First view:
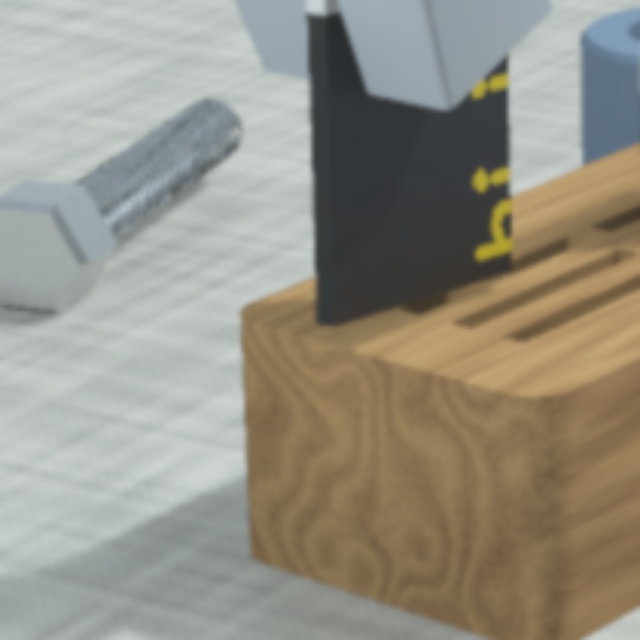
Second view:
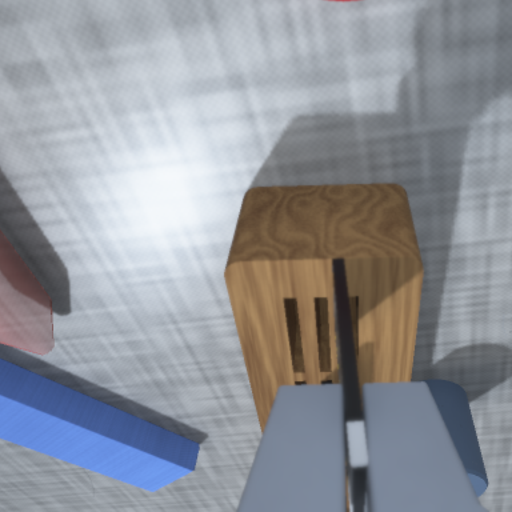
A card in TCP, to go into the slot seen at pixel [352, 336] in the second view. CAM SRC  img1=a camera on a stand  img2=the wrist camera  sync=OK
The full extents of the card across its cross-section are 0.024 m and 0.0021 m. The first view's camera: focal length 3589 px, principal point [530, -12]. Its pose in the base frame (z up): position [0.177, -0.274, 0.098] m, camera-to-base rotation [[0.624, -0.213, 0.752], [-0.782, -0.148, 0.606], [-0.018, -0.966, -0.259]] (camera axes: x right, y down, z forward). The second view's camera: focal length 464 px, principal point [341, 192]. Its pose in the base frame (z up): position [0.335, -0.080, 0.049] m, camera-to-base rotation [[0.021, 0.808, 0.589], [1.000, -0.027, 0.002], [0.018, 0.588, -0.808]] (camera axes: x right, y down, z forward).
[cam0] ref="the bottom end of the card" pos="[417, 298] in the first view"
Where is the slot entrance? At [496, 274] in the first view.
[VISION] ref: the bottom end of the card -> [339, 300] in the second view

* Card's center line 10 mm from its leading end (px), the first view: [414, 186]
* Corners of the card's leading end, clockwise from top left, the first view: [316, 325], [494, 269], [512, 272], [334, 328]
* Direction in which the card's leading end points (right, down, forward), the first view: [0.02, 0.99, 0.16]
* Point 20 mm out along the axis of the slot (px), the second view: [356, 434]
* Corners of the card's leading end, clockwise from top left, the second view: [331, 257], [344, 256], [345, 336], [335, 337]
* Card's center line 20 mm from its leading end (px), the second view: [349, 409]
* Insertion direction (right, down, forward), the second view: [-0.02, -0.59, 0.81]
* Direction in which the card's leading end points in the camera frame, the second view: [-0.08, -0.65, 0.76]
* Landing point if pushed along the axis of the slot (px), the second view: [339, 291]
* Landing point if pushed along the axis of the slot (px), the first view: [417, 322]
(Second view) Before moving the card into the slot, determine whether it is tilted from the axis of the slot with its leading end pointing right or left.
Left
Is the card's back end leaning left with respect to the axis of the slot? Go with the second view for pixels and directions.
No
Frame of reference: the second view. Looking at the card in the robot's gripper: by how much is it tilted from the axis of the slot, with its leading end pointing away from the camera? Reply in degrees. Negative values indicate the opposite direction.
-5
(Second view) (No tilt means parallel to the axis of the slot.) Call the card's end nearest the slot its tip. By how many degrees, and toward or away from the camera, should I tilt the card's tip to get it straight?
5 degrees, away from the camera.
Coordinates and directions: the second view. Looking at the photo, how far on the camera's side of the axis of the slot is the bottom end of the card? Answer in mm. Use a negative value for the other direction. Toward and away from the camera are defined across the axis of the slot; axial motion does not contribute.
14
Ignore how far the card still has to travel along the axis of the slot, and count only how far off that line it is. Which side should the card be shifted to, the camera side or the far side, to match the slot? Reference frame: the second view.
The far side, 14 mm.
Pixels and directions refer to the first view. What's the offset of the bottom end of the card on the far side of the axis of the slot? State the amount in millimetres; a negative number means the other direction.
-12
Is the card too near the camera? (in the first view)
Yes
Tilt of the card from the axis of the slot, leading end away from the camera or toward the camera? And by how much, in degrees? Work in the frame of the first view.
6° toward
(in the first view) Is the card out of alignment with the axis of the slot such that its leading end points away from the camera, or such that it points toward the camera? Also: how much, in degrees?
6° toward
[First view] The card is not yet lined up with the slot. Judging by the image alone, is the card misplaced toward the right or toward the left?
Toward the left
